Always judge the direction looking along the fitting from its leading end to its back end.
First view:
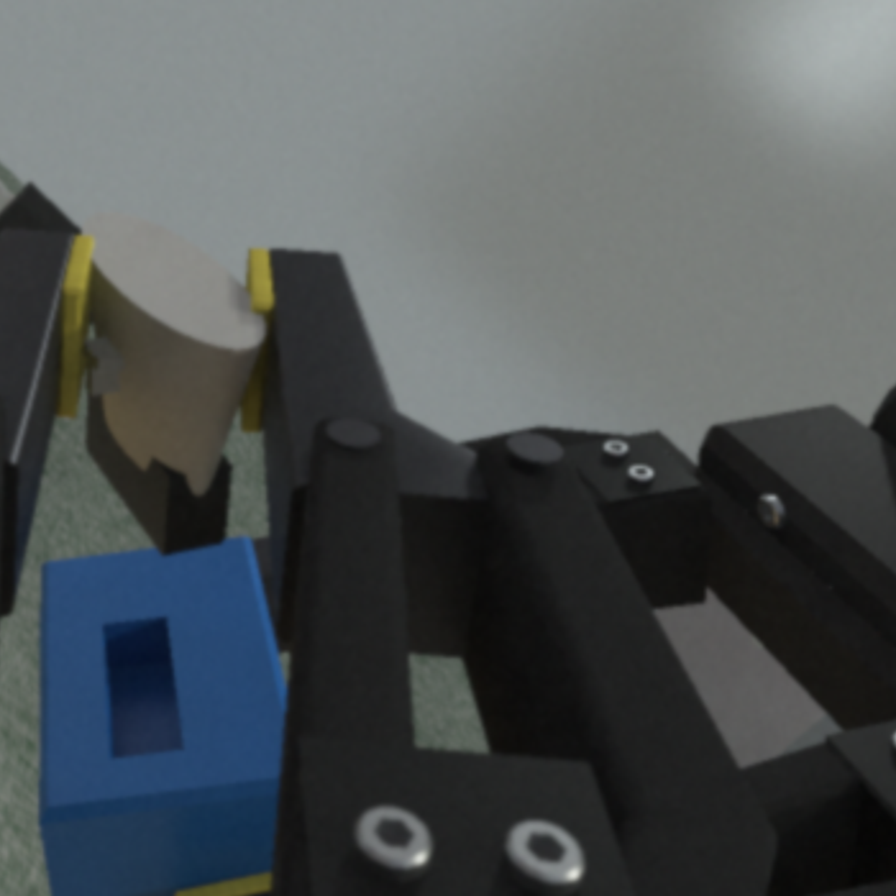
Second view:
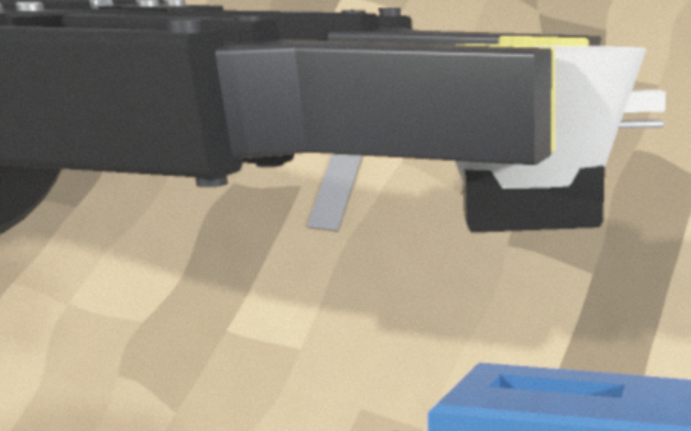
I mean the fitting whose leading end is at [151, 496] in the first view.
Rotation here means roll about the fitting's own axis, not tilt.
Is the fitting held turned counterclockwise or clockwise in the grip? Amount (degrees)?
Clockwise, 26 degrees
